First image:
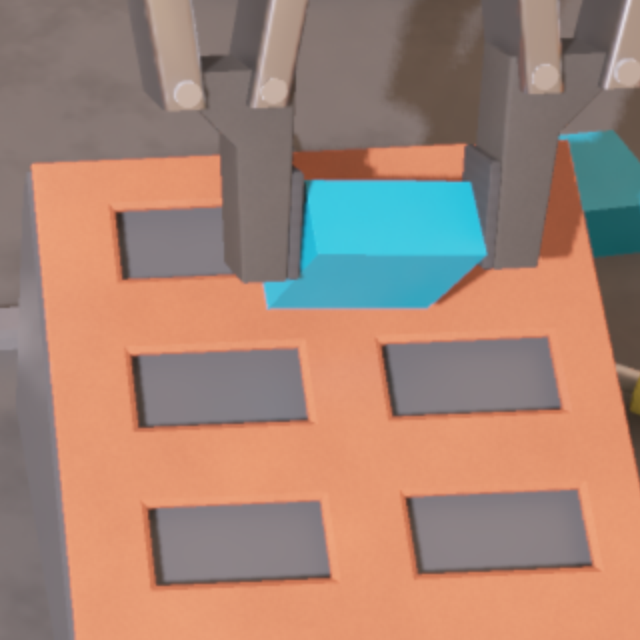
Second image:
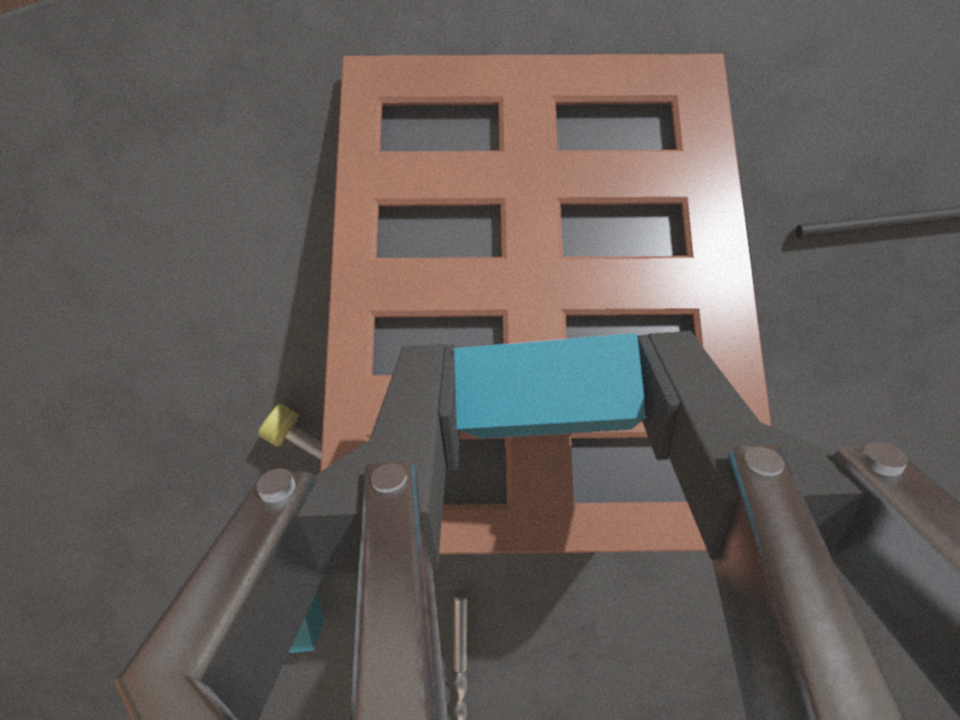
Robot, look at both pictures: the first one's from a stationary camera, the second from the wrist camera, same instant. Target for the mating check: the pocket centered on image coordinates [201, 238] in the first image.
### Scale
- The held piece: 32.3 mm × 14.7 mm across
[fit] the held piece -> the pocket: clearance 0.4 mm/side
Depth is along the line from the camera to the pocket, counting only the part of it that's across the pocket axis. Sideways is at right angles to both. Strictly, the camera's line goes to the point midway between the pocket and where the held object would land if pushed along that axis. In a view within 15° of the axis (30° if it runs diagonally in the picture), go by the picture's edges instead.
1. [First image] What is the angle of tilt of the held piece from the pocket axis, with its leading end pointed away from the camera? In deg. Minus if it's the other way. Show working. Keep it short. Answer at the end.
Leading end at [341, 274]
20 mm back along its center line: [384, 229]
If it were straight, that would be at [365, 229]
The difference has a component of 9.1 px farther from the camera
At about 4.87 px/mm, that's 9.1 / 4.87 = 1.9 mm
Its tail end leans asin(1.9 / 20) = 5° that way, so its leading end points closer to the camera
Answer: -5

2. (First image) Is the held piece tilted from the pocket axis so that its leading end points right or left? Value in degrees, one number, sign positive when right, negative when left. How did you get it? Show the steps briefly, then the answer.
Leading end at [341, 274]
20 mm back along its center line: [384, 229]
If it were straight, that would be at [365, 229]
The difference has a component of 17.4 px right
At about 5.64 px/mm, that's 17.4 / 5.64 = 3.1 mm
Its tail end leans asin(3.1 / 20) = 9° that way, so its leading end points left
Answer: -9

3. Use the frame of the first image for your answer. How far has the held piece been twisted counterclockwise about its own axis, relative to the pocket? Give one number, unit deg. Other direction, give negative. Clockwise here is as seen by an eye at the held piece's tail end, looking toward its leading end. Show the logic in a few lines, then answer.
Across its leading end, its midline runs from [334, 239] to [347, 309]
Matched to the pocket, that would run from [335, 239] to [346, 309]
So it's rolled about 2° counterclockwise
Answer: +2

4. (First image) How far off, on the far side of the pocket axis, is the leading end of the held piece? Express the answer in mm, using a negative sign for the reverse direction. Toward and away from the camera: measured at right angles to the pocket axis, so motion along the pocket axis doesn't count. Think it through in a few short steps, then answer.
The first image: leading end at [341, 274], pocket at [201, 238]
The second image: leading end at [552, 400], pocket at [642, 469]
Let g be the gap along the axis, d the offset away from the first image's camera, and s the offset to the right in the first image
s ≈ 27.2 mm
In the first image it looks 2.6 mm out along the axis: 0.45 g + 0.89 d - 0.07 s = 2.6
In the second image it looks -17.2 mm out along the axis: 0.29 g - 0.5 d - 0.81 s = -17.2
Solving: g = 13.6 mm, d = -1.8 mm
Answer: -1.8
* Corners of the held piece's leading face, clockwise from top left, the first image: [254, 239], [412, 239], [427, 309], [267, 309]
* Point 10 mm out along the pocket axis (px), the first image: [209, 217]
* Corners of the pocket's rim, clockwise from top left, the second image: [571, 437], [708, 436], [714, 501], [574, 503]
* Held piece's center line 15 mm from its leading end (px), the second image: [548, 390]
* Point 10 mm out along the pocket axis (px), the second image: [656, 468]
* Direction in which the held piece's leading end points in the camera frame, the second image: [0.18, 0.20, 0.96]
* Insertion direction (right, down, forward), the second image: [-0.01, 0.22, 0.98]
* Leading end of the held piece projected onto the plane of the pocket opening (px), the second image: [544, 408]
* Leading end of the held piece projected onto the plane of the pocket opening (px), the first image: [326, 301]
